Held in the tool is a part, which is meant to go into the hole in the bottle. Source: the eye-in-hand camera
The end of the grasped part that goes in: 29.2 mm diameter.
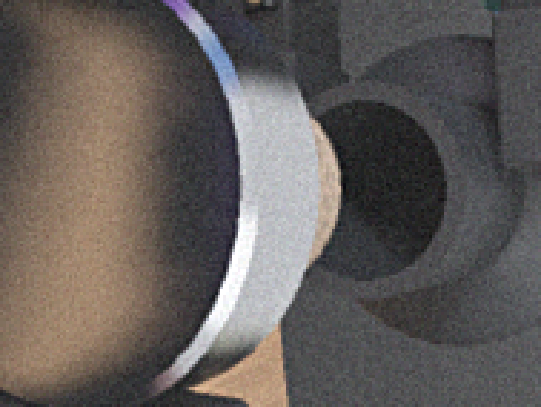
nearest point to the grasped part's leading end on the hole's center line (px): (228, 190)
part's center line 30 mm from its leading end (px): (89, 188)

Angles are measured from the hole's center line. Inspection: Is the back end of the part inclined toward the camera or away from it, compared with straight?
The back end is inclined 2° toward the camera.
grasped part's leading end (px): (251, 190)
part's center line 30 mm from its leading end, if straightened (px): (83, 190)
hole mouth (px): (360, 190)

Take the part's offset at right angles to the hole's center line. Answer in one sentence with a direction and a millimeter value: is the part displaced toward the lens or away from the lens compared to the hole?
It is displaced 3.4 mm toward the lens.

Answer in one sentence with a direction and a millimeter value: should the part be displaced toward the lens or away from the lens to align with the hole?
It should be displaced 3.4 mm away from the lens.
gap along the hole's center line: 39.2 mm
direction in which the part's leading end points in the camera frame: [0.46, 0.00, 0.89]
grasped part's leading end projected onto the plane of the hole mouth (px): (379, 190)

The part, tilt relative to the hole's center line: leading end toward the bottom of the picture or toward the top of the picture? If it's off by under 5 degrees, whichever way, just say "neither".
neither
